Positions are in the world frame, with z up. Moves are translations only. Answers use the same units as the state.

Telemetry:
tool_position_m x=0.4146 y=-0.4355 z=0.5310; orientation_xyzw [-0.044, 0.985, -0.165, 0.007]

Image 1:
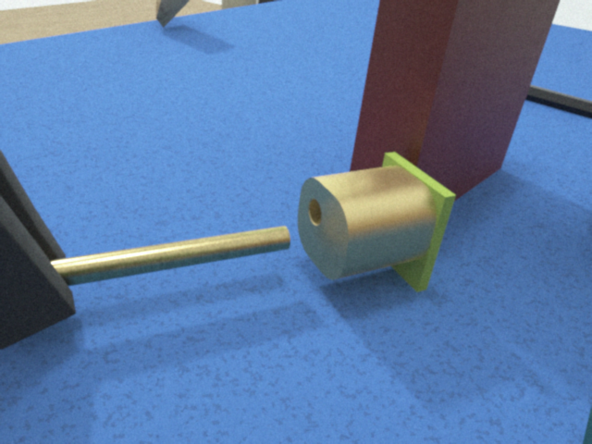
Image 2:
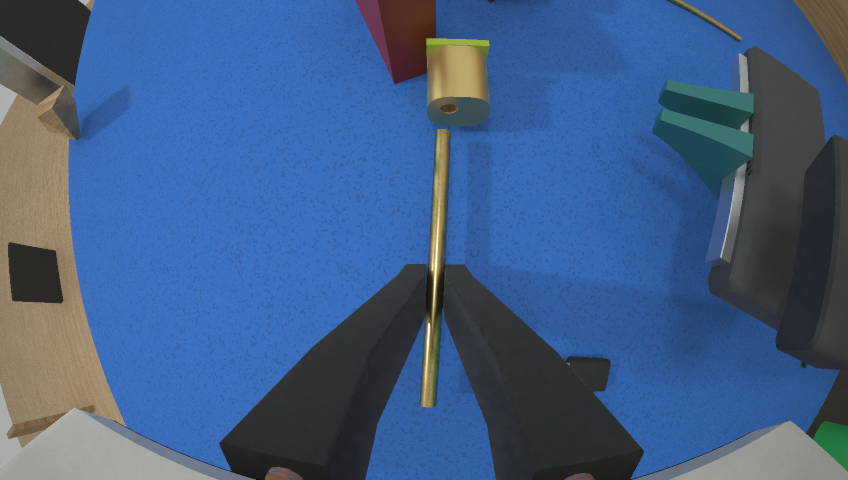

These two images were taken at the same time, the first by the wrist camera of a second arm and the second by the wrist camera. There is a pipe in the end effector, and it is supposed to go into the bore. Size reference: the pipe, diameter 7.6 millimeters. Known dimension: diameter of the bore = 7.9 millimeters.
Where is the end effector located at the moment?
x=0.4146 y=-0.4355 z=0.5310
